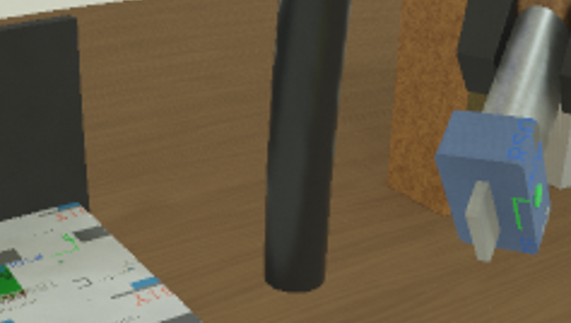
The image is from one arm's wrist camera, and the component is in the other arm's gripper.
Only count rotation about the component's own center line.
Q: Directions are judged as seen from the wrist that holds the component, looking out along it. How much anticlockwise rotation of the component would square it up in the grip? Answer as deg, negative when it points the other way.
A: 8

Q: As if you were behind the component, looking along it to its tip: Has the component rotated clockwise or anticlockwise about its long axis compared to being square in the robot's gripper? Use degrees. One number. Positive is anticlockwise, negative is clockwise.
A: -8

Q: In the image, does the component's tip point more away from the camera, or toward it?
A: Toward

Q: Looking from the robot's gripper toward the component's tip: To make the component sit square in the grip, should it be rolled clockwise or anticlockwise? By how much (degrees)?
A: 8° anticlockwise
